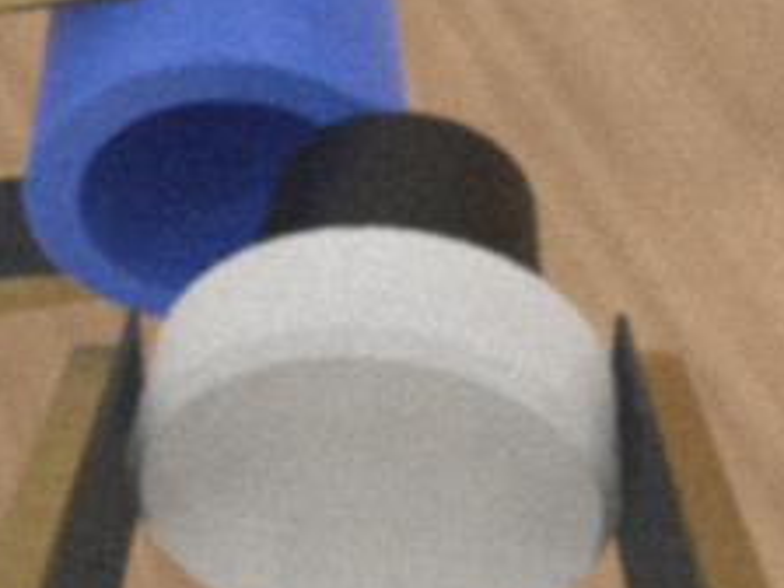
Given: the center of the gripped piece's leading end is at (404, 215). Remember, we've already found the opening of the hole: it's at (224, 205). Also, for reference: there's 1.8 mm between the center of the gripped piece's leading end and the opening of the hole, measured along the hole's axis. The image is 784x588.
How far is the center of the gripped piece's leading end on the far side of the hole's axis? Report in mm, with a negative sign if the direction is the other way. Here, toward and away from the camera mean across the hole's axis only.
0.1
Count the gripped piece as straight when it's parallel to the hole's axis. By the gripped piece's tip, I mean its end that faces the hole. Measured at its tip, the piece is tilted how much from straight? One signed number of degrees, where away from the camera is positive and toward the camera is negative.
+5.3°
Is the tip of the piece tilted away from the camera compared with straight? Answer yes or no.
yes
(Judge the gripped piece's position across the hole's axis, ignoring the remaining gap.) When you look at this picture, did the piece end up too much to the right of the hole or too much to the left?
right
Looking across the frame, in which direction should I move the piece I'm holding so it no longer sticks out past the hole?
To the left.
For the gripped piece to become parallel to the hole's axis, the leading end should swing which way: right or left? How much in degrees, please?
Left, 9.5°
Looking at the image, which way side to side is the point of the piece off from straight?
Right
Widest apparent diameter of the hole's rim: 291 px
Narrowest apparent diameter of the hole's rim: 197 px
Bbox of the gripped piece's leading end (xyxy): [272, 110, 537, 309]
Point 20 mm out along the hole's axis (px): (223, 468)
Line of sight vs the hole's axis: 46.7°
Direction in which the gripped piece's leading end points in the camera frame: [0.07, -0.62, 0.78]
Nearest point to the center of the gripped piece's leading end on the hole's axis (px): (224, 225)
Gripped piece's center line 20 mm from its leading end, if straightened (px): (436, 481)
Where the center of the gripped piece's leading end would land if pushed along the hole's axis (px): (401, 196)
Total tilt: 10.9°
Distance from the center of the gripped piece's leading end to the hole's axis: 11.7 mm
